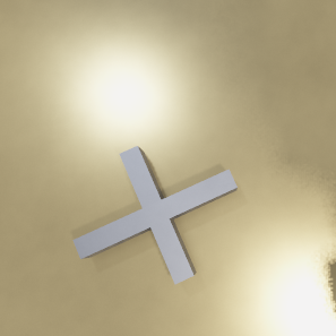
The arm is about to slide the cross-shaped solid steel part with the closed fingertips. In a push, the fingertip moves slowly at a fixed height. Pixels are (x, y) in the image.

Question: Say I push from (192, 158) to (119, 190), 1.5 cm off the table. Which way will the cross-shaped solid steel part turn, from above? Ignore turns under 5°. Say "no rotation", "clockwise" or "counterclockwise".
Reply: counterclockwise
